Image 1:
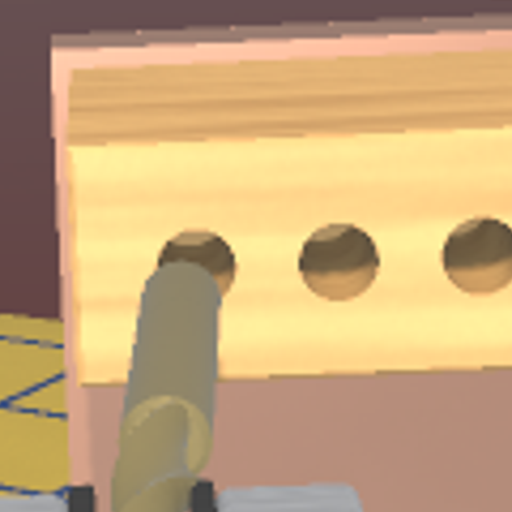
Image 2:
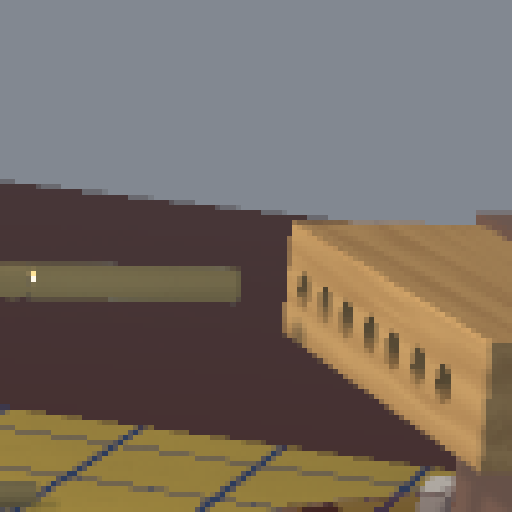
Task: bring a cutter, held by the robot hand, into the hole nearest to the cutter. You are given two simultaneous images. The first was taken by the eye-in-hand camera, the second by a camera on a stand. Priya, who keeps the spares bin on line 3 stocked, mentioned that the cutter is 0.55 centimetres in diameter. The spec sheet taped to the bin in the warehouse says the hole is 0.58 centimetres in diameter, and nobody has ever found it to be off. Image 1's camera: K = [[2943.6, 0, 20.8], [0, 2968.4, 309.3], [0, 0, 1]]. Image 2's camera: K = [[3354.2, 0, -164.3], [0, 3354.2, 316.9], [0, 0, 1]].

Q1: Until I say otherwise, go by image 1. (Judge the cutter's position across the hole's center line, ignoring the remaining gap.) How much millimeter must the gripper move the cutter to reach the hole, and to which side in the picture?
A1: 1 mm to the right

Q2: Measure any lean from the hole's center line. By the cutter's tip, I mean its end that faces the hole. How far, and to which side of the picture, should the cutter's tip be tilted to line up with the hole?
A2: 3.1° to the left

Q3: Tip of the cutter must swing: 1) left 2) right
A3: 1
